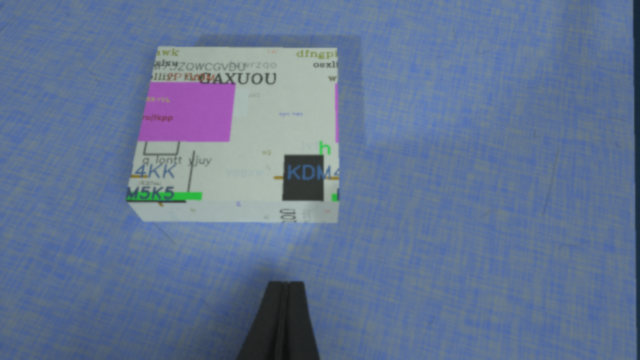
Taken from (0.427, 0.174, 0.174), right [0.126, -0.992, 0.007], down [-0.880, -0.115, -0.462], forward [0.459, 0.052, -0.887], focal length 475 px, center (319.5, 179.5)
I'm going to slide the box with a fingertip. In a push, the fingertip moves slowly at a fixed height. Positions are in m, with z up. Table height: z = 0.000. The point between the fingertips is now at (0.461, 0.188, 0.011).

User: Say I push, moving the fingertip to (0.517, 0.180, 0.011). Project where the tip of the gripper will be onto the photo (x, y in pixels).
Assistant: (331, 167)

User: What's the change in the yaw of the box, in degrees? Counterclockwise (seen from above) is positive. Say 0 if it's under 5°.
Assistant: 23
